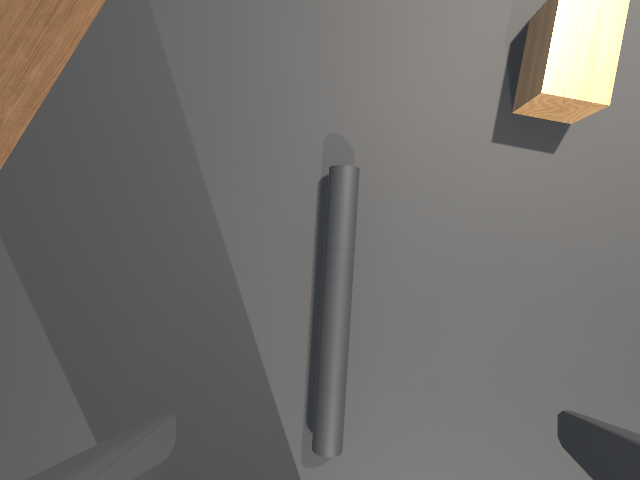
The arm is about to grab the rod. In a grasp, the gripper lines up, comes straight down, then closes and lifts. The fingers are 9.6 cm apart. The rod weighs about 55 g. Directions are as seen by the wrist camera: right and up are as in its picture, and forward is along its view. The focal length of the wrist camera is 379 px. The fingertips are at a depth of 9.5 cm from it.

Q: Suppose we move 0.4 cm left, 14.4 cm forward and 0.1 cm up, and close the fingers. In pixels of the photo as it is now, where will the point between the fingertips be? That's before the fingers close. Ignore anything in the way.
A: (332, 313)

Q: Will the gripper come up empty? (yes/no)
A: yes

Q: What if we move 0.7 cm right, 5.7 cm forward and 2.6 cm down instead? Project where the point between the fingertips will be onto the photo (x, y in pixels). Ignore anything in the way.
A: (365, 421)

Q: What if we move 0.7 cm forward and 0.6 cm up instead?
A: (362, 391)
